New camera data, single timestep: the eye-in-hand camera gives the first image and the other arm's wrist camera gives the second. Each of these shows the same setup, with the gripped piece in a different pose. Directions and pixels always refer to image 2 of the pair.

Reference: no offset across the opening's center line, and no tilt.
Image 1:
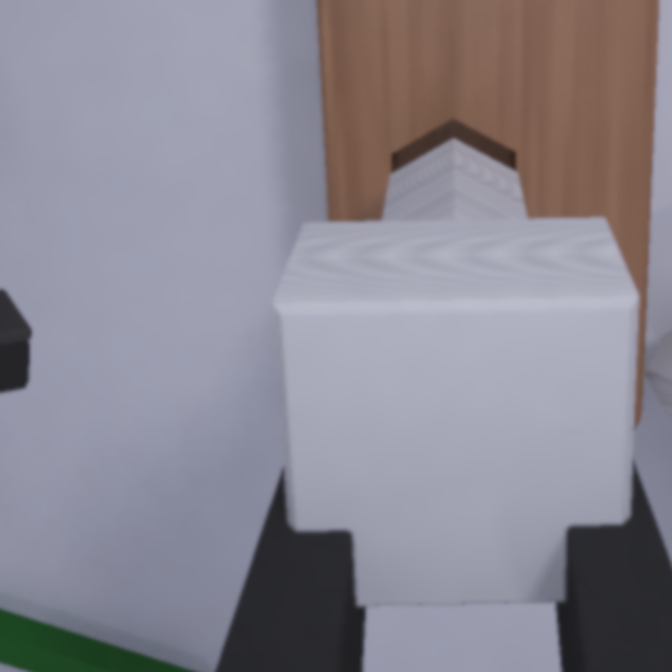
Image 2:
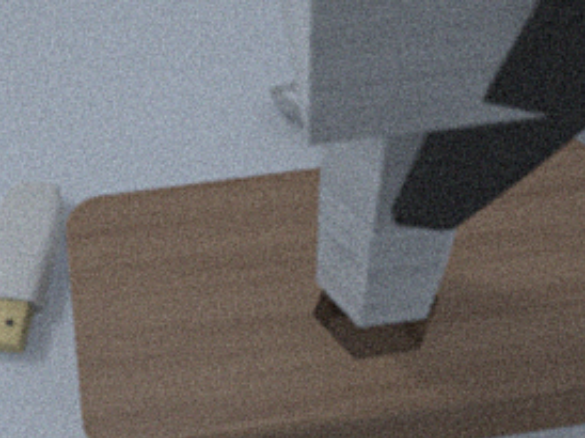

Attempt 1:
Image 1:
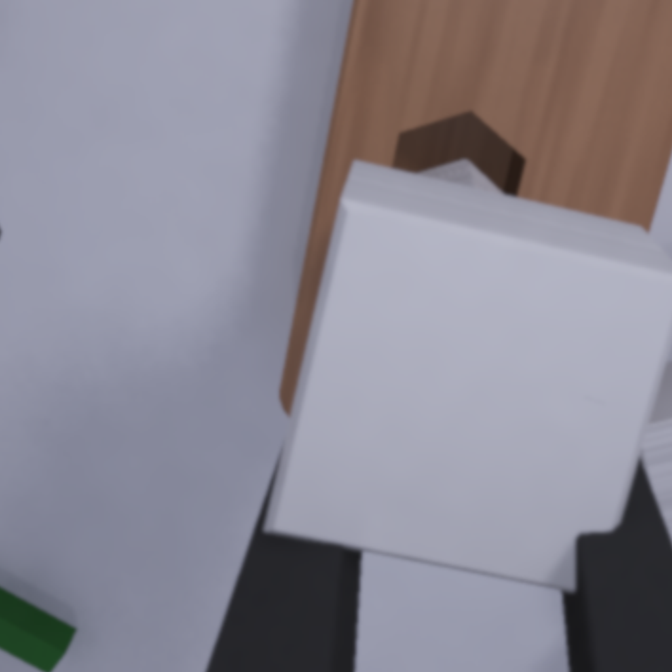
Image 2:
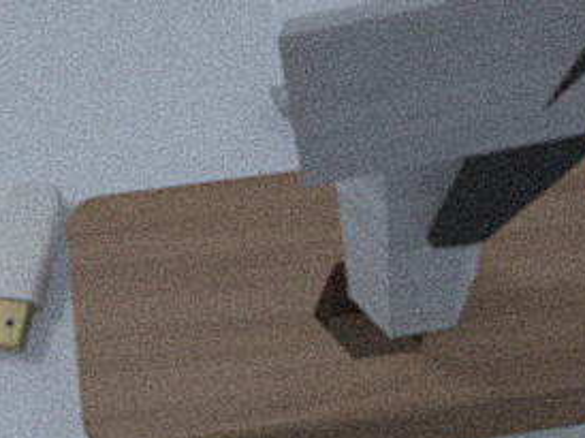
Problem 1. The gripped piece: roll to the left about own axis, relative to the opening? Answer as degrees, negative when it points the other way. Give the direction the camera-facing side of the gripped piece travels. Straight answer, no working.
2

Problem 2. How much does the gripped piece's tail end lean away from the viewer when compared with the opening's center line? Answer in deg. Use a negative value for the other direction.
-2

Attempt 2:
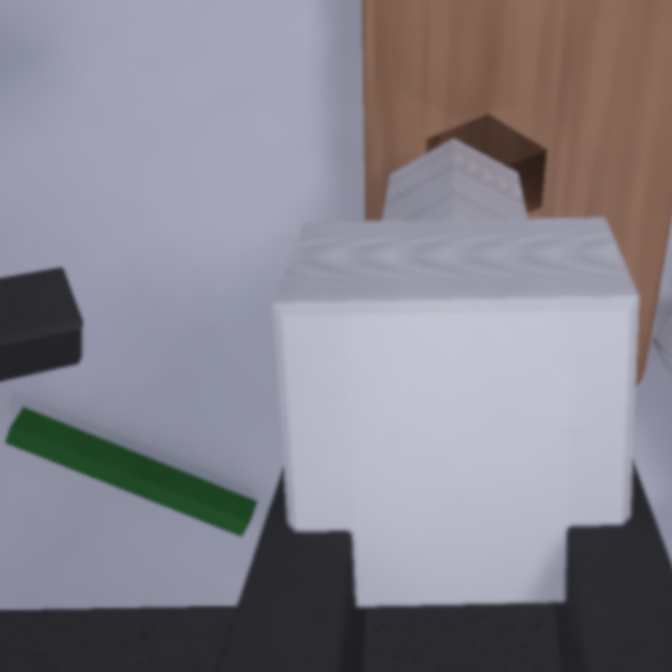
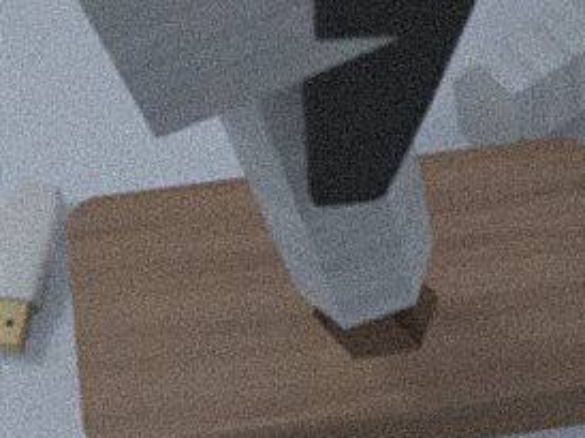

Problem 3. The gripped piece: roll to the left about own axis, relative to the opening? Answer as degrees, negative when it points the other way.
-4

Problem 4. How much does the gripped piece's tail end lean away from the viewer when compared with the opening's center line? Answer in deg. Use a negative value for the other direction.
1
